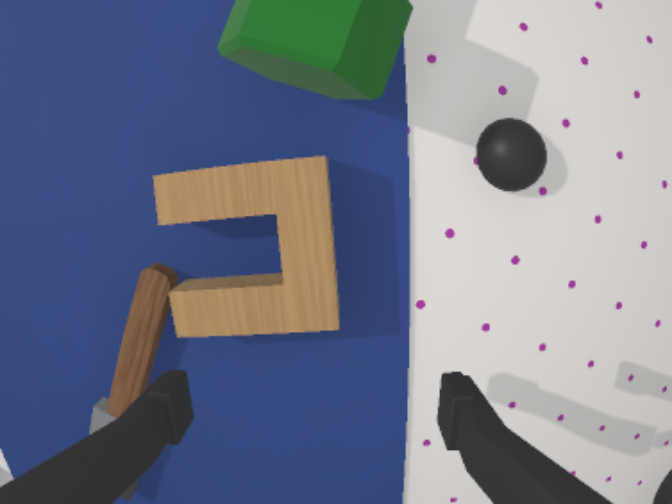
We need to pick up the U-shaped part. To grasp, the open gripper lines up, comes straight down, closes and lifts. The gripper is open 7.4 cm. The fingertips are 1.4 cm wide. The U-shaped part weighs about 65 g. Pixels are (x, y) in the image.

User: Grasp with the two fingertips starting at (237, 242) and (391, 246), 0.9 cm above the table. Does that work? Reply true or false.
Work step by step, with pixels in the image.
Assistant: Way in: clear.
The fingers overlap it by 1.5 cm from their tips.
Width at the pads: 2.4 cm
Once gripped, the pads press on it head-on.
Weight: about 65 g
Center of mass: (259, 247), 2.5 cm horizontally from the middle of where it's gripped
The pads can hold that.
Answer: true
